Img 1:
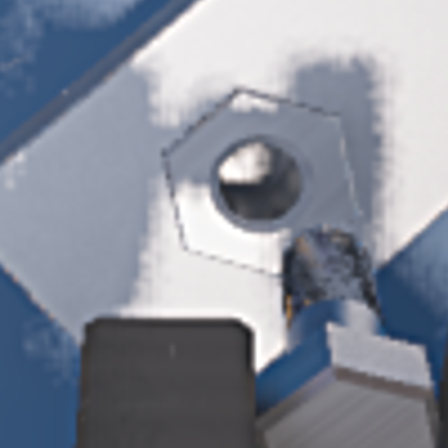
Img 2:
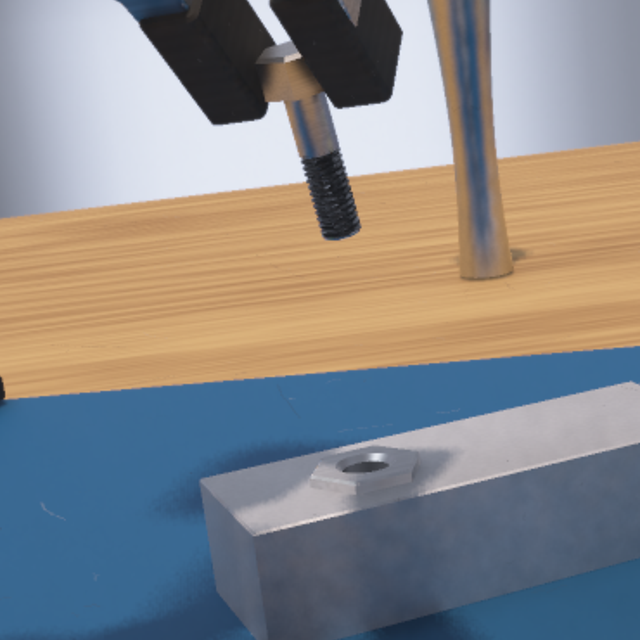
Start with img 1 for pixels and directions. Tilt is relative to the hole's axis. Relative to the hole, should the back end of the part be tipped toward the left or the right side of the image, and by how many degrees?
Toward the right side, 4 degrees
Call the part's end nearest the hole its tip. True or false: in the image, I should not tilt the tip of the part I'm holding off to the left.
False
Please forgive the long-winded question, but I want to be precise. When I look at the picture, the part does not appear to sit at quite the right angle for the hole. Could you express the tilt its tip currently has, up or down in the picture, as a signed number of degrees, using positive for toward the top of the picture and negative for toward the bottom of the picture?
+11°
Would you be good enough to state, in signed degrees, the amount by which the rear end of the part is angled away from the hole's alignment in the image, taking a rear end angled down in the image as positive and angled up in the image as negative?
+11°
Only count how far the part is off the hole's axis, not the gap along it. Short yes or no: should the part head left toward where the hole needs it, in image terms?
Yes
